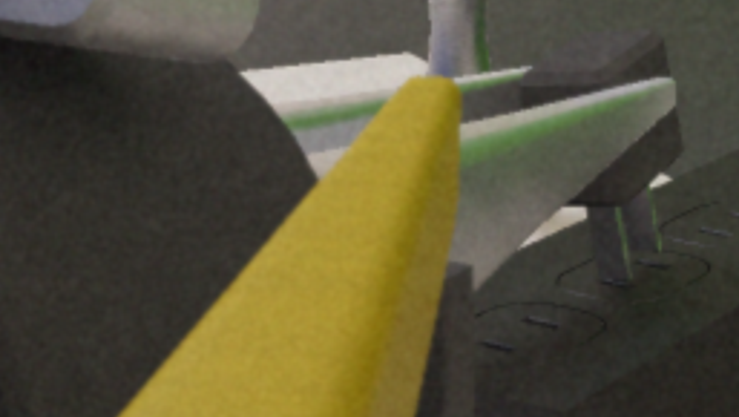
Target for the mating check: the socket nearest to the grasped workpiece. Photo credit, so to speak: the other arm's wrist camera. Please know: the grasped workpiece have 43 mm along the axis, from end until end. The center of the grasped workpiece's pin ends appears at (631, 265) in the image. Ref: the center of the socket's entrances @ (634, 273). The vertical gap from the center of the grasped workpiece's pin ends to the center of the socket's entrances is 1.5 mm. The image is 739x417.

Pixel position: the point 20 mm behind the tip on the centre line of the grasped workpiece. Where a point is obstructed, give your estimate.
(612, 167)
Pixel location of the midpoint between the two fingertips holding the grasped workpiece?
(611, 83)
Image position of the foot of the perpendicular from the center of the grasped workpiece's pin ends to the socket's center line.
(634, 266)
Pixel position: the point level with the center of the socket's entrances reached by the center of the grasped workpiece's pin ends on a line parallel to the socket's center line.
(631, 273)
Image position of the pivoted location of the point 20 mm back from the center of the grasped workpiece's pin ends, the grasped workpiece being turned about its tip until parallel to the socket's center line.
(631, 163)
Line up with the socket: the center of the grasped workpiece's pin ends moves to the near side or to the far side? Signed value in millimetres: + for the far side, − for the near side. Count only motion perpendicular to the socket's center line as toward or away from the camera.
-0.5
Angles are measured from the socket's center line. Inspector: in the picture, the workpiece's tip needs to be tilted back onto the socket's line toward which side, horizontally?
Left
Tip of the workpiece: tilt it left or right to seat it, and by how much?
Left by 10°
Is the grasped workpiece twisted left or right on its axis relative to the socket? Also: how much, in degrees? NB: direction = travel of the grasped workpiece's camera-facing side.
6 degrees right
